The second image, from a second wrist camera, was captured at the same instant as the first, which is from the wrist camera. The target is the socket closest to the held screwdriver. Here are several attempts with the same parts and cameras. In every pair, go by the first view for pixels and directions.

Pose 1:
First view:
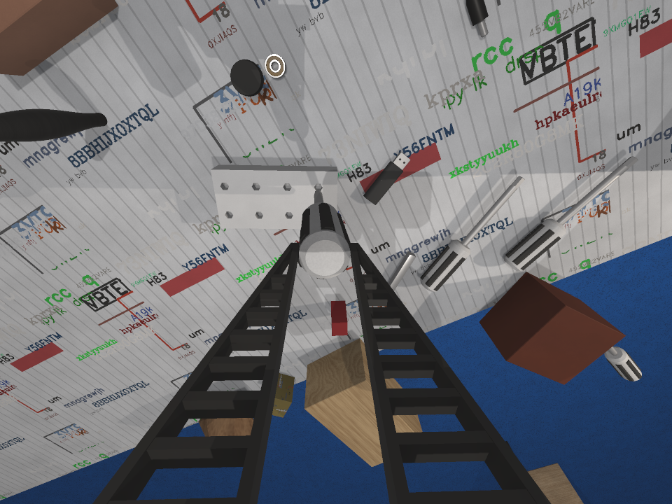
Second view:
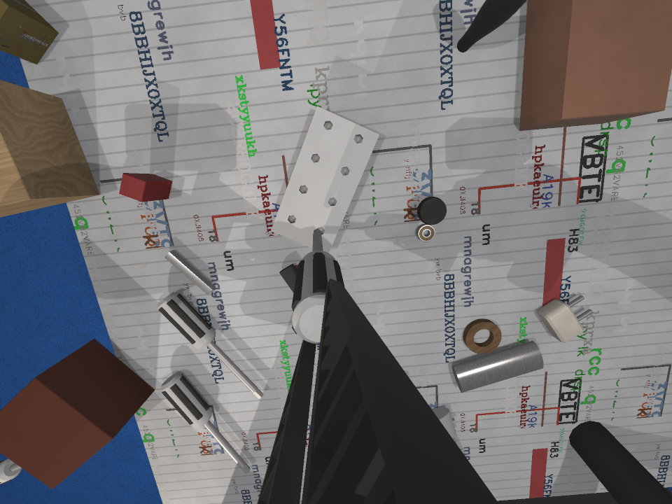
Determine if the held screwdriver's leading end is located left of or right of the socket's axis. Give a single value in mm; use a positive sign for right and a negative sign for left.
0

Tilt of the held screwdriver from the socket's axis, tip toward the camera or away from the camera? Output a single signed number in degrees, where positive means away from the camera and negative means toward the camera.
6
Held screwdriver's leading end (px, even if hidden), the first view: [318, 193]
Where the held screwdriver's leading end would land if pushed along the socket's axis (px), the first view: [318, 190]

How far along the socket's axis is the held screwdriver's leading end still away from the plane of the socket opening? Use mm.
Unclear at this size: about 0 to 23 mm. A closer look would settle it.

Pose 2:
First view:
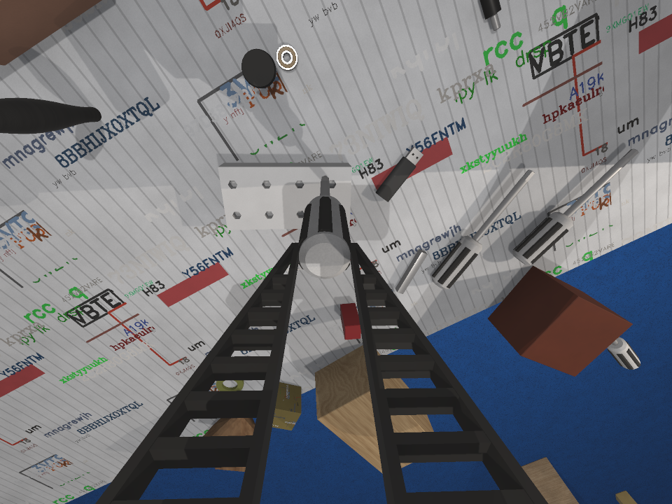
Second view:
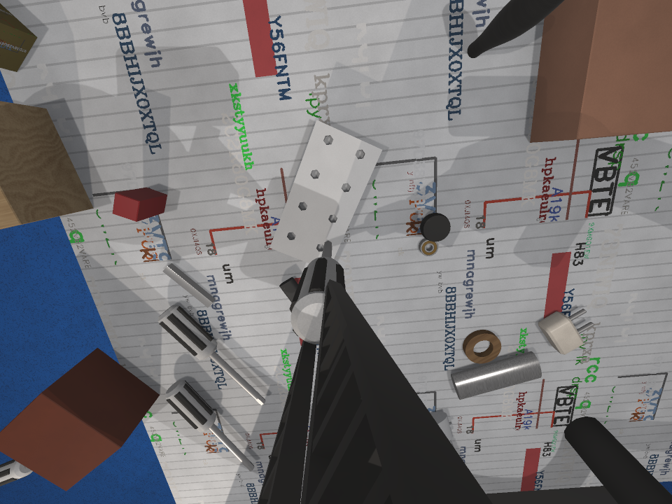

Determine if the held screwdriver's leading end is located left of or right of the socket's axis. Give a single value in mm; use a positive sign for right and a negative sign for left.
-6

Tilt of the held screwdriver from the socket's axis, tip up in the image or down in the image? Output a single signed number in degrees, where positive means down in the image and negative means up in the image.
-1
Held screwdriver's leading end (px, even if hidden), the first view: [325, 179]
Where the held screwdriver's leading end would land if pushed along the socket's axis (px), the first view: [324, 178]

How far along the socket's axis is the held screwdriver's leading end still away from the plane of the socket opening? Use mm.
Unclear at this size: about 0 to 12 mm. A closer look would settle it.

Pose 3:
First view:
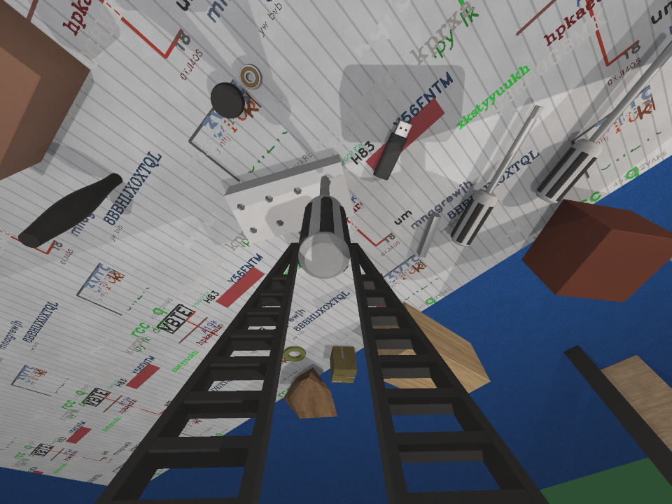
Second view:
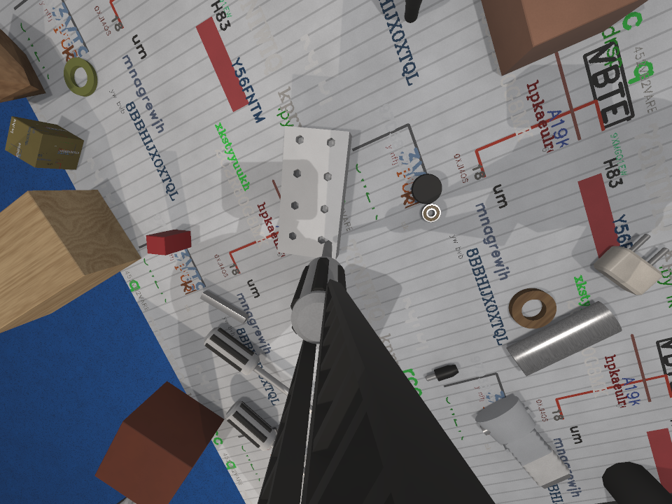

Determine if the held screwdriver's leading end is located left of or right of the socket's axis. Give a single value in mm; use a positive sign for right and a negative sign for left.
-1

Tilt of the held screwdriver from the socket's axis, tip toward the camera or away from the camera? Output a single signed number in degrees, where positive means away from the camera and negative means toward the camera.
9
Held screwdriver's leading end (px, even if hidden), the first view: [324, 179]
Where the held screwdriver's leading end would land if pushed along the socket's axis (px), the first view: [324, 173]
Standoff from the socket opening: 13 mm

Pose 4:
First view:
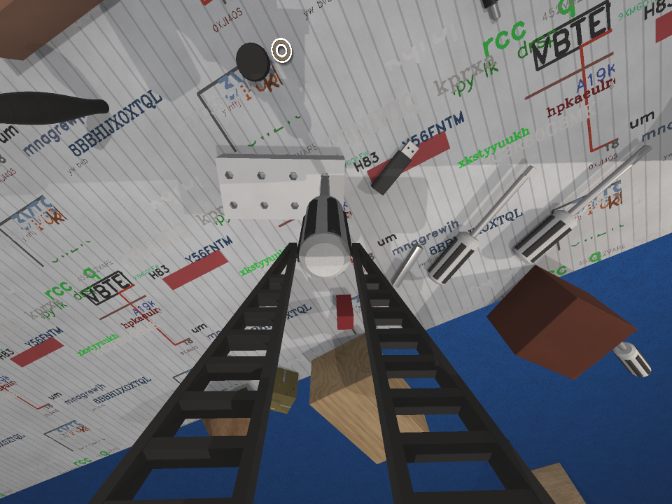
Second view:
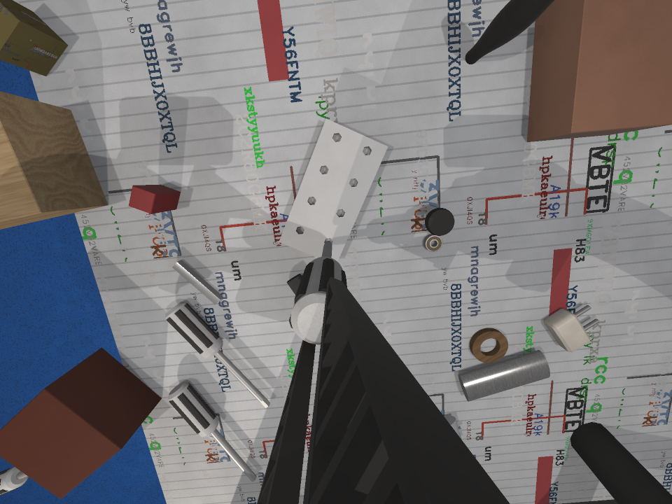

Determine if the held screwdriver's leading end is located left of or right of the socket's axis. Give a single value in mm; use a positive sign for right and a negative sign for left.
0

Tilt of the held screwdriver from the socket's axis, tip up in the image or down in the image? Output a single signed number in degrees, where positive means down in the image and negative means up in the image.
0
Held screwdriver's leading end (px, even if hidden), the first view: [325, 179]
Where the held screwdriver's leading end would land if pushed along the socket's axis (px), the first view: [325, 176]

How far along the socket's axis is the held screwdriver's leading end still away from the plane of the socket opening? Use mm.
Unclear at this size: about 0 to 20 mm. A closer look would settle it.

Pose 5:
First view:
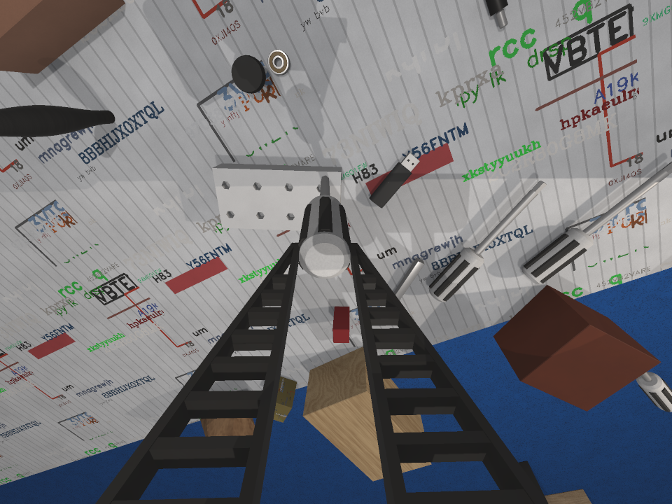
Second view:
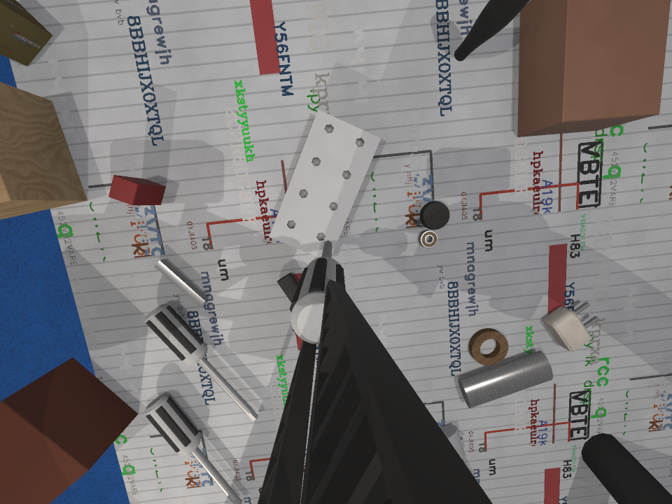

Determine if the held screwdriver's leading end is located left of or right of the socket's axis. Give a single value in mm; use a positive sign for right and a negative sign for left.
4

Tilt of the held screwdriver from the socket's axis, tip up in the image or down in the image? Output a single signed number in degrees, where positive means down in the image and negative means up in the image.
0
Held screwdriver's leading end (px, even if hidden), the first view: [325, 179]
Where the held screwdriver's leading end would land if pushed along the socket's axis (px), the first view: [325, 179]

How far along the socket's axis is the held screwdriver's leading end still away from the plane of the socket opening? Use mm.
Unclear at this size: about 0 to 11 mm. A closer look would settle it.

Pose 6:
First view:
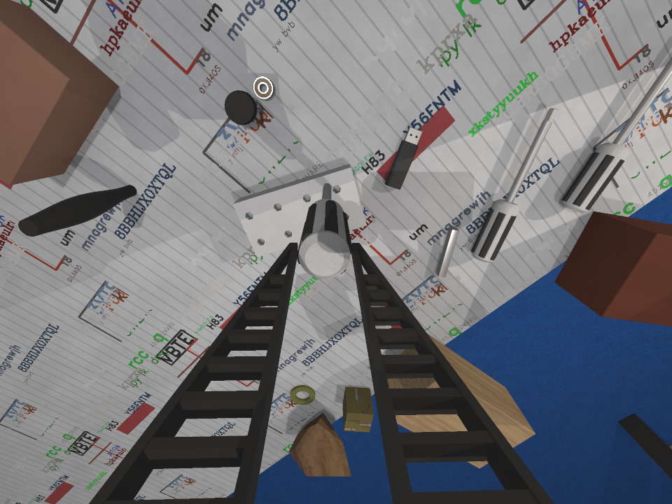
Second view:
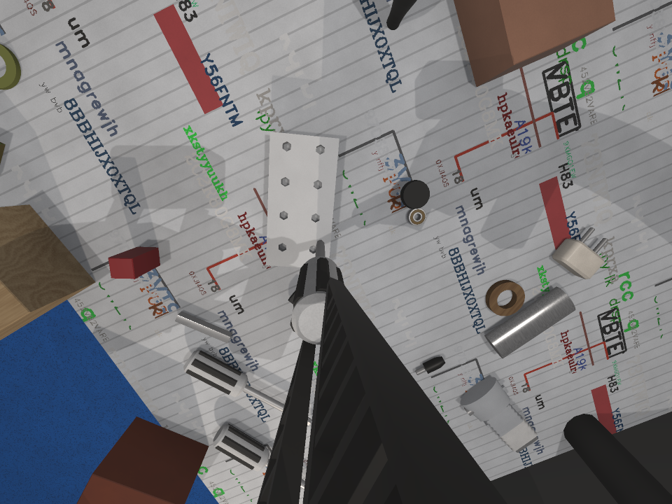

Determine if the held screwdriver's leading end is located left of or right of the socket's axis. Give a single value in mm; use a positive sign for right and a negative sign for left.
-8

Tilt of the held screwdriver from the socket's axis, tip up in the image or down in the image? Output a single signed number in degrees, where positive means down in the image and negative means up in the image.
0
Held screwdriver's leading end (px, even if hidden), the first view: [327, 186]
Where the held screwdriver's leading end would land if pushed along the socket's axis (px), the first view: [327, 185]

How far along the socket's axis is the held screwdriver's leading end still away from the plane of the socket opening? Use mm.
Unclear at this size: about 0 to 16 mm. A closer look would settle it.
